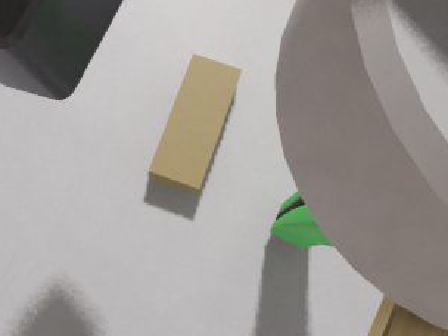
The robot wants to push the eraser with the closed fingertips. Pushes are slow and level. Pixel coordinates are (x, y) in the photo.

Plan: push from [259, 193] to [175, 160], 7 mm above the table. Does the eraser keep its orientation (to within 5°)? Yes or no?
No
